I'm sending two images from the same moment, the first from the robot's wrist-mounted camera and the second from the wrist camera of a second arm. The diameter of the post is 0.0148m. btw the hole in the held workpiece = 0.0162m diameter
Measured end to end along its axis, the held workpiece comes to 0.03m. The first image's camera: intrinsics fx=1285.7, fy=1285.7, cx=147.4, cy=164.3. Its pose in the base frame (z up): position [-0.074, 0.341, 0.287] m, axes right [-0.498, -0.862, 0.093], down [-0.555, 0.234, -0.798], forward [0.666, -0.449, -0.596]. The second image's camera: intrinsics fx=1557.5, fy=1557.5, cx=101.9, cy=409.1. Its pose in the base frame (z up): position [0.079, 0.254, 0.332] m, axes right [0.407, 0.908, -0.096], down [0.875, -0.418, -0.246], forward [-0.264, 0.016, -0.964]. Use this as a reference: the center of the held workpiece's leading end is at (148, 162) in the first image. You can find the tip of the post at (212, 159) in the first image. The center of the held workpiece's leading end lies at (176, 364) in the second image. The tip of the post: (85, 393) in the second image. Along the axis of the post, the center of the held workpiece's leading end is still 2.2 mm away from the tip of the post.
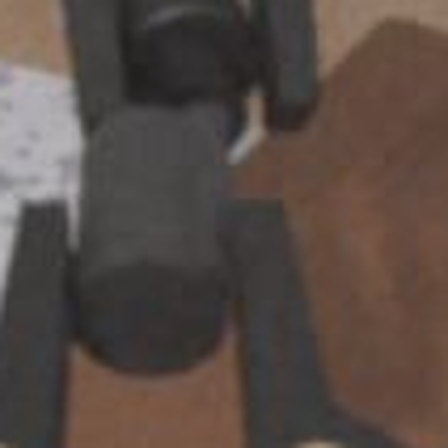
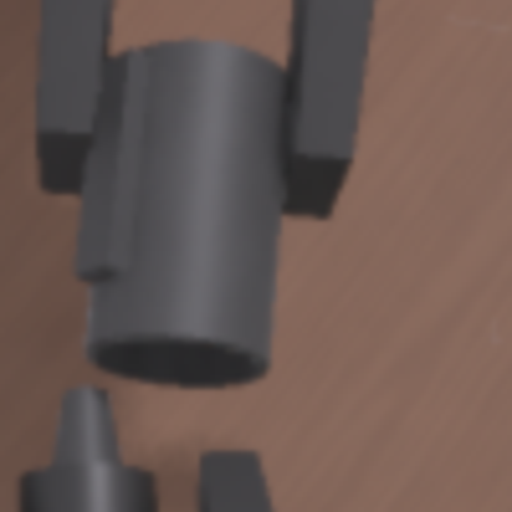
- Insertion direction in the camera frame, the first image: [-0.12, -0.60, 0.79]
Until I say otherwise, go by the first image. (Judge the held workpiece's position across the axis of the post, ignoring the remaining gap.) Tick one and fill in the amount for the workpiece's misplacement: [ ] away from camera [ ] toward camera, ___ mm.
Toward camera, 3.6 mm
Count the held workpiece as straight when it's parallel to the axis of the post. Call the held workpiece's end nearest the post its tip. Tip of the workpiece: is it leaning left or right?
Right.
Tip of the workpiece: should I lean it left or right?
Left.
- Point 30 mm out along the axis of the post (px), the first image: (254, 313)
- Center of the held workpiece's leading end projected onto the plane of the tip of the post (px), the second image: (177, 386)
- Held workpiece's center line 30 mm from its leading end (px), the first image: (149, 321)
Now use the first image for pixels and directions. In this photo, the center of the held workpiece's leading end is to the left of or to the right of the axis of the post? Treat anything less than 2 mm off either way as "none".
Left
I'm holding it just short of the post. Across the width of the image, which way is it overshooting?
To the left.
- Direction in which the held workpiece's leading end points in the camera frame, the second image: [-0.10, 0.97, -0.24]
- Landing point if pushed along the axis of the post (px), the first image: (146, 152)
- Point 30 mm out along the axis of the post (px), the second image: (80, 111)
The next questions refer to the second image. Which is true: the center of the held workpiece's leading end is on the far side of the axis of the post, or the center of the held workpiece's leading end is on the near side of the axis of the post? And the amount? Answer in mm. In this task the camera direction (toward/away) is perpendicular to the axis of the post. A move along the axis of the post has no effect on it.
Near side, 1.7 mm
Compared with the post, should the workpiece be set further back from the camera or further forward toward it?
Further back
